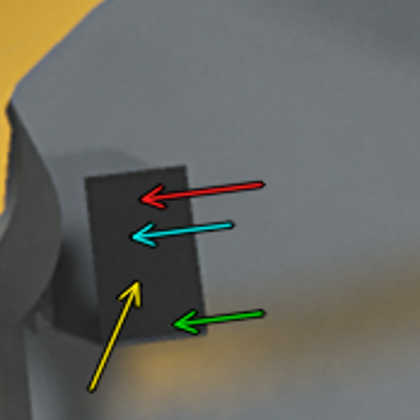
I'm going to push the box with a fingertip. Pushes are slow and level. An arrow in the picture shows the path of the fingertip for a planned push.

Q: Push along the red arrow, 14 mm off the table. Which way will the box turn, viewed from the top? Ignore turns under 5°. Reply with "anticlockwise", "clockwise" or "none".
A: anticlockwise
